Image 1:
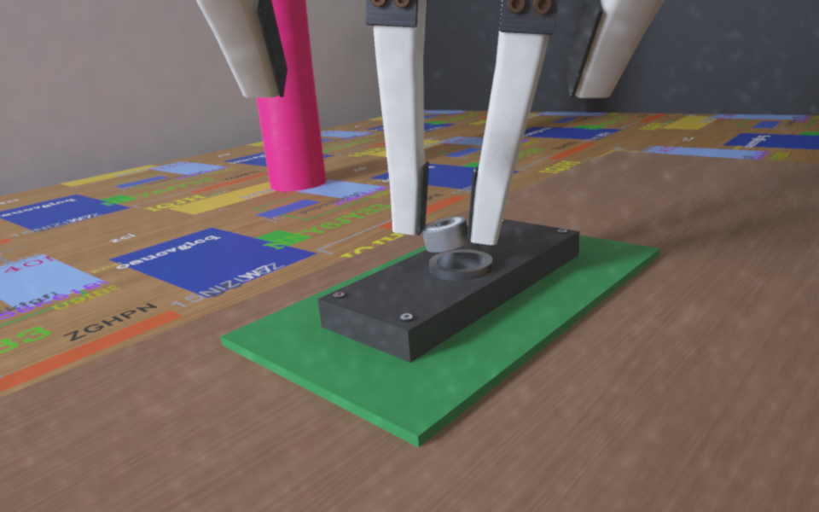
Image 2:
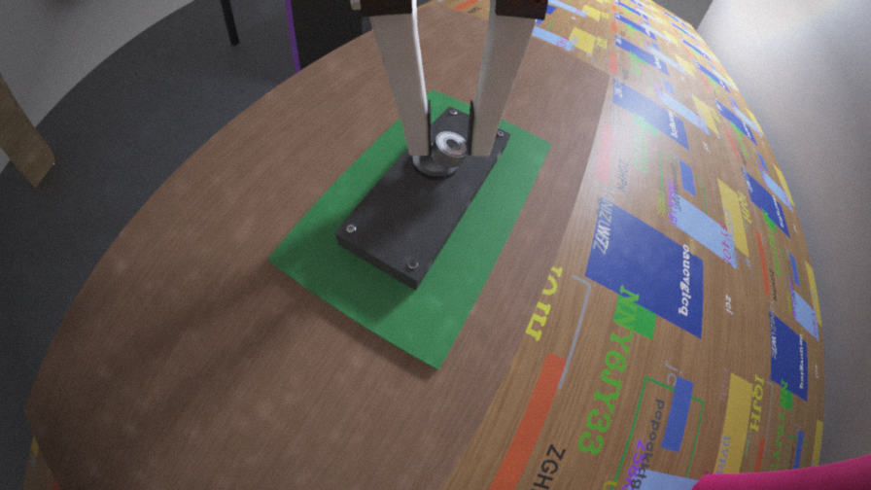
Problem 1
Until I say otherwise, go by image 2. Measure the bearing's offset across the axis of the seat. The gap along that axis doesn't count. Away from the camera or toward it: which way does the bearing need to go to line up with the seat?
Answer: away
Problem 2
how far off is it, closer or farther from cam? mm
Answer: closer, 1.6 mm
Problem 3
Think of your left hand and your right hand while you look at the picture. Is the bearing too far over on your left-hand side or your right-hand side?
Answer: It's too far over on the right-hand side.
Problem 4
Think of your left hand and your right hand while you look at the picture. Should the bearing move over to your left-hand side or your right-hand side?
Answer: It should move over to the left-hand side.
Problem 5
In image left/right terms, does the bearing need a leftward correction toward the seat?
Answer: Yes
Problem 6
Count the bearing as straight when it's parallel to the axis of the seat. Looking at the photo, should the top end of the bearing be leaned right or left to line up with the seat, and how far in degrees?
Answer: Left, 11°
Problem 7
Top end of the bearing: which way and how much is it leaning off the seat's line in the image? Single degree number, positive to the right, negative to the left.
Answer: 11°
